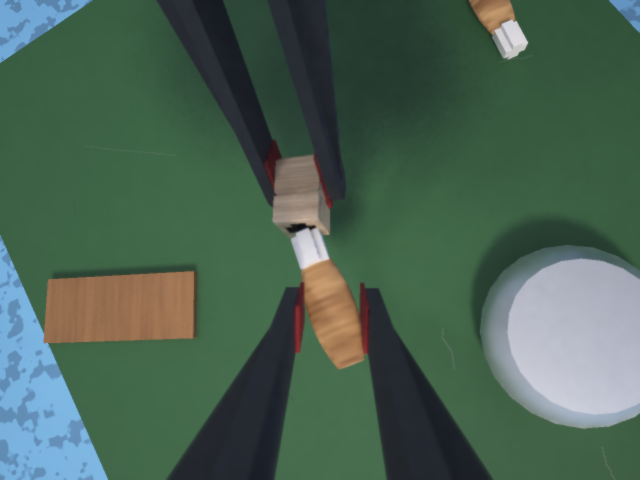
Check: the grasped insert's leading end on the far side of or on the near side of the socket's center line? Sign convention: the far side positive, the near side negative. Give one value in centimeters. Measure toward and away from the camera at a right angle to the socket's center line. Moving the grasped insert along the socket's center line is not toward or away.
0.11

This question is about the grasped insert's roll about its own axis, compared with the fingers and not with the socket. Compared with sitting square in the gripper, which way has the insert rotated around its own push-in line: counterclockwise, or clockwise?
It has rotated counterclockwise, by 13.1 degrees.

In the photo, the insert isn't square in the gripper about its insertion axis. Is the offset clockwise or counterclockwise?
Counterclockwise

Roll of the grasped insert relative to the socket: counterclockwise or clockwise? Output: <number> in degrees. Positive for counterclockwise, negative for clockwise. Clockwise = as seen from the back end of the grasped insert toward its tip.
-1.4

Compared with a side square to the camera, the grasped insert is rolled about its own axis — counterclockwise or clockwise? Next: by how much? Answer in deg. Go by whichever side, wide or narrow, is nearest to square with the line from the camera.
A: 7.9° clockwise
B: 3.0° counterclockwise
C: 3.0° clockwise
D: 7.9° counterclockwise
D

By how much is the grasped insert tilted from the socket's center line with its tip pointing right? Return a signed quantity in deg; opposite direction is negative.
-19.2

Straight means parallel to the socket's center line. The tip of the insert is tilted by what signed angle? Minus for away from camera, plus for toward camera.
-5.9°

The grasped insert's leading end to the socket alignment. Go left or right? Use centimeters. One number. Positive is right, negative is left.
-0.13

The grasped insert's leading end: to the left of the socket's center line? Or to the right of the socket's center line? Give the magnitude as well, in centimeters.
0.13 cm right

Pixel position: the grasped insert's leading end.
[305, 235]

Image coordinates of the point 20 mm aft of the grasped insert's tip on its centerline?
[324, 289]

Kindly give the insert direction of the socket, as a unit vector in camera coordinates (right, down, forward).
[0.02, -0.94, 0.33]

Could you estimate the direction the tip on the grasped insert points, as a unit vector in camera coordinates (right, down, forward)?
[-0.32, -0.87, 0.38]

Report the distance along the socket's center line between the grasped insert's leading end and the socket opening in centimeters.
0.17 cm

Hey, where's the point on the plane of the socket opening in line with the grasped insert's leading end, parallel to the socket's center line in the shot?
[305, 230]

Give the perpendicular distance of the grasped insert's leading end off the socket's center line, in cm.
0.17
